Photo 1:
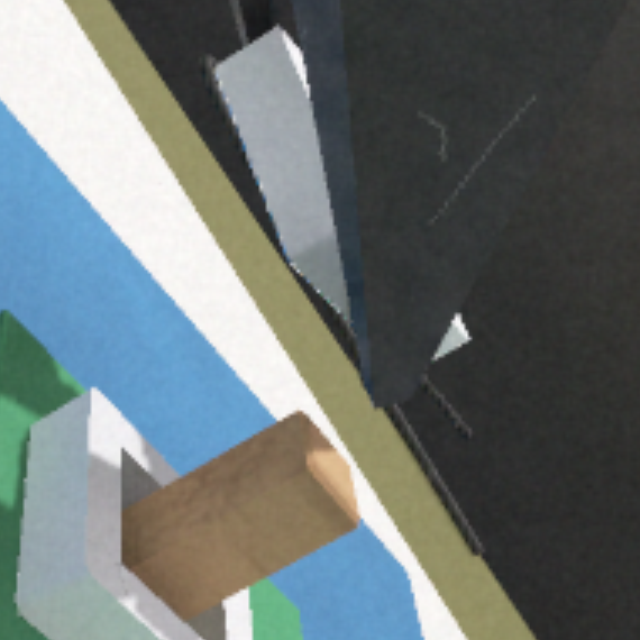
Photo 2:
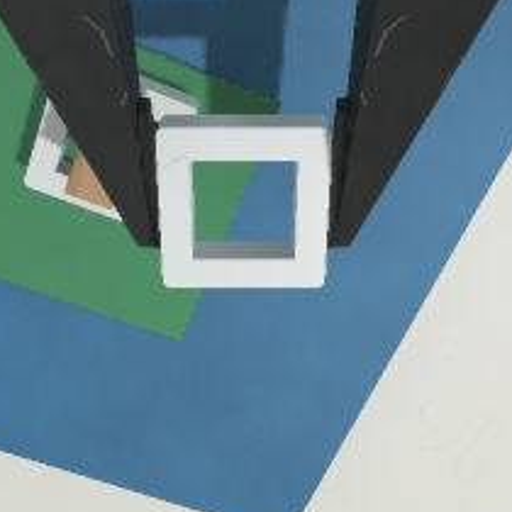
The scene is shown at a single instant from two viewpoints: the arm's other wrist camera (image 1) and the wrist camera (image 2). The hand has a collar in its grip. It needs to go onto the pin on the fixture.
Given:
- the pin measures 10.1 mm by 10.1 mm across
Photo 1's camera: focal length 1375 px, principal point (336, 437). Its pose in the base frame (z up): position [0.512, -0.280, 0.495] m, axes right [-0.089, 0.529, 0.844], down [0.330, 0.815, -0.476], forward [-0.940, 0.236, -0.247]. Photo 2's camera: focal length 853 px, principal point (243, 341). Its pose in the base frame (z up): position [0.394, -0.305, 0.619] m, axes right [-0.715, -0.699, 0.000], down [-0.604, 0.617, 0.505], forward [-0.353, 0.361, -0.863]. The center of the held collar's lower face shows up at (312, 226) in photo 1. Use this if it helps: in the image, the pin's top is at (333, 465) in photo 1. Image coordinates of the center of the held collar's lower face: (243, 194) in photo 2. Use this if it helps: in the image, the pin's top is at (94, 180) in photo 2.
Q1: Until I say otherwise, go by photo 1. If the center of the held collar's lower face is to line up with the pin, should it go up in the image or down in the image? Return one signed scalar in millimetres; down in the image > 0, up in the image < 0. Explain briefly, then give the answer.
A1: Leading end at (312, 226), pin at (333, 465)
Gap along the axis ≈ 7.7 mm
Pushed straight on, it lands at (256, 260)
Its miss has a component of 214.6 px up in the image
Scale that way ≈ 8.93 px/mm
Offset = 214.6 / 8.93 = 24.0 mm
So: 24.0
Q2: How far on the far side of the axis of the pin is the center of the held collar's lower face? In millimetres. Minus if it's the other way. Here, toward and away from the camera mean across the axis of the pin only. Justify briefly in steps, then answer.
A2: Photo 1: leading end at (312, 226), pin at (333, 465)
Photo 2: leading end at (243, 194), pin at (94, 180)
Let g be the gap along the axis, d the offset away from photo 1's camera, and s the offset downward in photo 1
s ≈ -24.0 mm
In photo 1 it looks 11.3 mm out along the axis: 0.97 g + 0.26 d + 0.02 s = 11.3
In photo 2 it looks 26.2 mm across the axis (right is positive): 0.89 d - 0.46 s = 26.2
Solving: g = 7.6 mm, d = 17.0 mm
So: 17.0
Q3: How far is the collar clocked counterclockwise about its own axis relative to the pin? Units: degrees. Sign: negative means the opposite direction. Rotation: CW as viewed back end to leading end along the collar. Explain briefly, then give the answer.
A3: Across its leading end, its midline runs from (274, 135) to (353, 327)
Matched to the pin, that would run from (299, 166) to (327, 297)
So it's rolled about 22° counterclockwise
So: 22
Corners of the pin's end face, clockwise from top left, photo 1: (307, 414), (349, 464), (360, 516), (316, 465)
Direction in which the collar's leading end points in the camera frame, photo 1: [-0.84, 0.48, 0.25]
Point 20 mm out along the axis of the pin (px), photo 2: (77, 219)
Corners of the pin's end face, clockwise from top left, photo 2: (79, 152), (122, 168), (109, 207), (67, 192)
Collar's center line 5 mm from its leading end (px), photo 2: (243, 204)
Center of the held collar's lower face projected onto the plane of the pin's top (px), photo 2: (243, 180)
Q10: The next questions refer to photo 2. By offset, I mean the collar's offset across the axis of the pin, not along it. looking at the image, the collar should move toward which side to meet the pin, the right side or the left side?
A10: the left side
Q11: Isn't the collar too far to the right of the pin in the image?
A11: Yes
